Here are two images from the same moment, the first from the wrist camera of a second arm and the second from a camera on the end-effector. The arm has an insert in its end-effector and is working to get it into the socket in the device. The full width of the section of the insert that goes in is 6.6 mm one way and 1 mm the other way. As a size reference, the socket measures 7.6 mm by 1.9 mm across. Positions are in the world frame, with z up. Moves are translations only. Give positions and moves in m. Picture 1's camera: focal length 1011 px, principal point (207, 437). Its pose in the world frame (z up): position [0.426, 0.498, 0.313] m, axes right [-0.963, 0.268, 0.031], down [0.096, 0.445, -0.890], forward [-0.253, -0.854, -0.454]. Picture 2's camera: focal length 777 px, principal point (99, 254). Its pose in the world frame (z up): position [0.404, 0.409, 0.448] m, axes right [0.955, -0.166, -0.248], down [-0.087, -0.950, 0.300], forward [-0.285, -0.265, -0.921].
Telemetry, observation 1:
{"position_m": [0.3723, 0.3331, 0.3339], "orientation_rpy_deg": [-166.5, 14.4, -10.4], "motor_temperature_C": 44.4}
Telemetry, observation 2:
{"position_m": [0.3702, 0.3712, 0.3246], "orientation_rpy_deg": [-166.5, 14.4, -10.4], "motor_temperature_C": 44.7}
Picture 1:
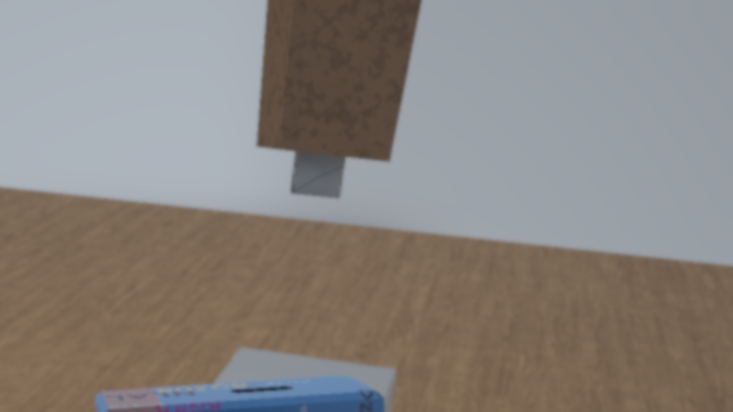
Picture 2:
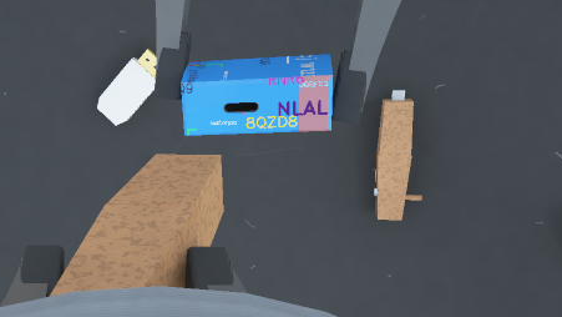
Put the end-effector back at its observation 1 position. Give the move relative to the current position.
[0.0021, -0.0381, 0.0093]
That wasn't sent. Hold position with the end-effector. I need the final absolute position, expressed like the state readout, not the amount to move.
[0.3702, 0.3712, 0.3246]
